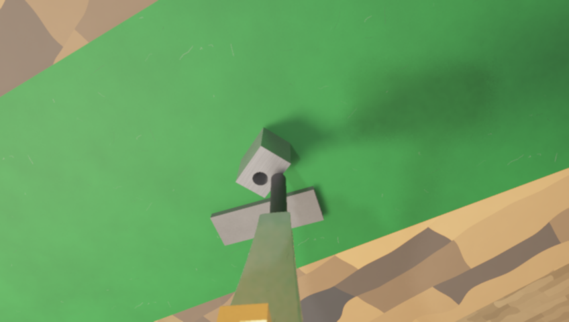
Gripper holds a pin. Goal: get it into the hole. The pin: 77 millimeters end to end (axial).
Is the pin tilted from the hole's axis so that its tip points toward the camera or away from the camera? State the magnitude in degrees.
0°
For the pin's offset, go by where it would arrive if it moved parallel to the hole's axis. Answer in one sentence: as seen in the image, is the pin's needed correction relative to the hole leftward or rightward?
Its needed correction is leftward.
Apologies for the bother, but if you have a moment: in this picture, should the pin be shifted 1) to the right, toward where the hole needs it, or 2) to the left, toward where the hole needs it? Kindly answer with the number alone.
2
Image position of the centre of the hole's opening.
(260, 178)
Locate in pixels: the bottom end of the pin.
(278, 179)
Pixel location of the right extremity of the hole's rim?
(268, 179)
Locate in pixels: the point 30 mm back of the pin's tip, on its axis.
(278, 204)
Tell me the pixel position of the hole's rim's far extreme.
(259, 185)
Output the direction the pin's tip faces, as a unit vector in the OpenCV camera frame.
[-0.02, -0.46, 0.89]
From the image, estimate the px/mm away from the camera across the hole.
1.3
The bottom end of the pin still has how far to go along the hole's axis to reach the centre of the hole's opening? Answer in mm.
2.4 mm
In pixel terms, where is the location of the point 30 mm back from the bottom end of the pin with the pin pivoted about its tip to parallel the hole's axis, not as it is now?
(277, 204)
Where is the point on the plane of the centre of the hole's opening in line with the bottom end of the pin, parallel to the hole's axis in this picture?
(278, 177)
